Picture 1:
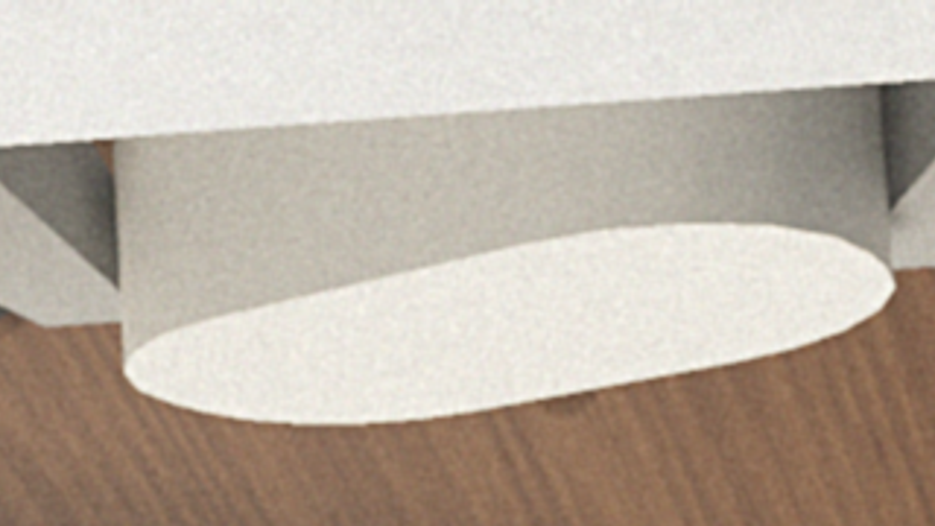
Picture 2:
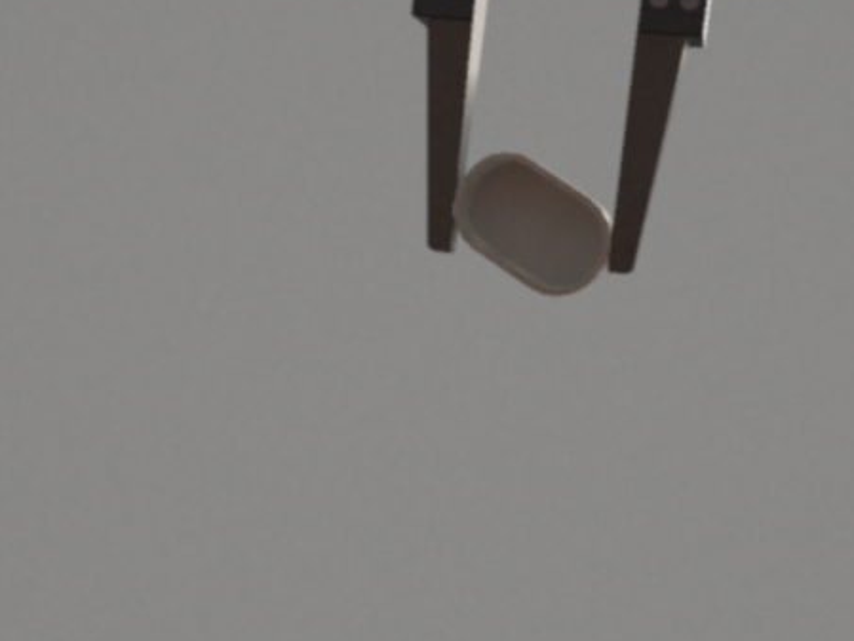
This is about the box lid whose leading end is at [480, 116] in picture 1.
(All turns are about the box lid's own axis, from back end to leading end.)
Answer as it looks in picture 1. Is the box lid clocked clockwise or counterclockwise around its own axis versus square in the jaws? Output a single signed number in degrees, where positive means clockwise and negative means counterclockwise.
-27
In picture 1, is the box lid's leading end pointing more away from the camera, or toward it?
Away
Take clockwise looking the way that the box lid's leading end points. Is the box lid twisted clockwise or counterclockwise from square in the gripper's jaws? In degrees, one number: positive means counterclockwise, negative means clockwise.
27
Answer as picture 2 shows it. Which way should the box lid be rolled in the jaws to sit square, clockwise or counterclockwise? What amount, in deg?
27° counterclockwise
